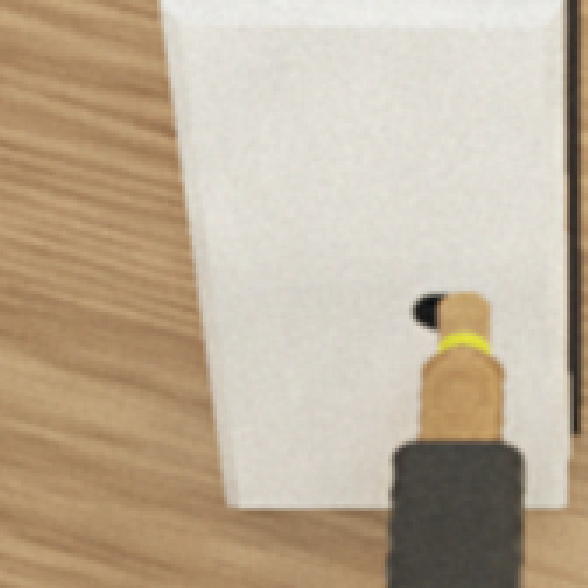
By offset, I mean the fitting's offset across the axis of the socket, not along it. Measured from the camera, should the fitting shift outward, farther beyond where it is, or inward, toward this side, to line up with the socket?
Outward
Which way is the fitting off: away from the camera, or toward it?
toward
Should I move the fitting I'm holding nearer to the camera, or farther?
I should move it farther.
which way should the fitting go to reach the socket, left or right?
left
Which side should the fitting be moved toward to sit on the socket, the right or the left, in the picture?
left
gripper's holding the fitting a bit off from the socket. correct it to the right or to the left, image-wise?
to the left
